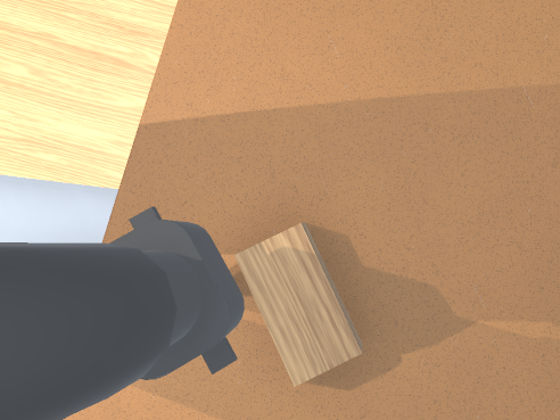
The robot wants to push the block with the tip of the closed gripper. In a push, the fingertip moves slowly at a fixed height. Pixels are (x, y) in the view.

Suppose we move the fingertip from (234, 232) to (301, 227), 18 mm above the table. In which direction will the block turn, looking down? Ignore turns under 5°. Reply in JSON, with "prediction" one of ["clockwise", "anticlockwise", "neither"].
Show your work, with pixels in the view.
In the view, it goes mostly right.
The center of mass is at (300, 300).
The push's line passes above the center of mass.
Pushing right, above the center of mass, turns it clockwise.
Answer: {"prediction": "clockwise"}
